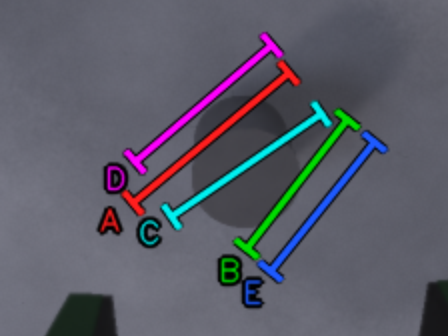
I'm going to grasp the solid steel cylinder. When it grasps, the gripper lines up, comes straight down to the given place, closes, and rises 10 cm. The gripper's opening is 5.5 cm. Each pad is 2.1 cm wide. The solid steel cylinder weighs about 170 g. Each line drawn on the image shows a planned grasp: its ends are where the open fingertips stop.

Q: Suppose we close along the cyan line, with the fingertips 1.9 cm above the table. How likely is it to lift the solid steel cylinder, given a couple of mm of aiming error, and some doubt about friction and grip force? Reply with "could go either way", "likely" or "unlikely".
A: likely
